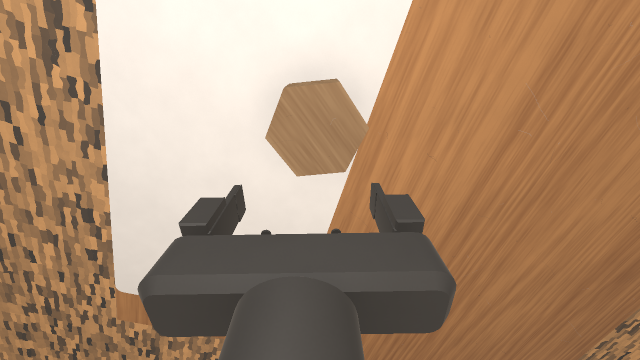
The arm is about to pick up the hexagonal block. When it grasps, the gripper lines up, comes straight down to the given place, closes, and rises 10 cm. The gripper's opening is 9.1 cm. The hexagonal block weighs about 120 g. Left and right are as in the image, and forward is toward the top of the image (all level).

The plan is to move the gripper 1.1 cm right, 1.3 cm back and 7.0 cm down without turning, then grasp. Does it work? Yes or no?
No

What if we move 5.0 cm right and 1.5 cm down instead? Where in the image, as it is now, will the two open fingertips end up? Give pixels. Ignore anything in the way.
[313, 188] and [431, 186]

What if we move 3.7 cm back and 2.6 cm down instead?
[257, 220] and [361, 218]

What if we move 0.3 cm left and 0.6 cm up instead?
[237, 201] and [368, 199]

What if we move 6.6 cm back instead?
[254, 266] and [363, 265]
